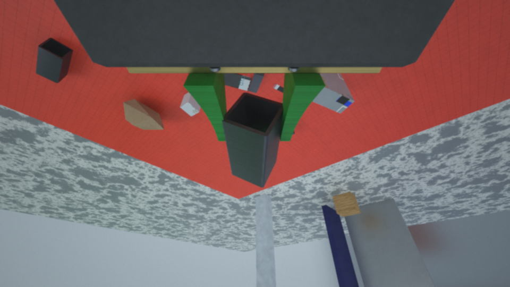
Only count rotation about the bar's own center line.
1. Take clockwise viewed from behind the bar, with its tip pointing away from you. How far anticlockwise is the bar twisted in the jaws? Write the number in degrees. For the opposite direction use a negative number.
-26
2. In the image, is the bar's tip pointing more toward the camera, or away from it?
Away
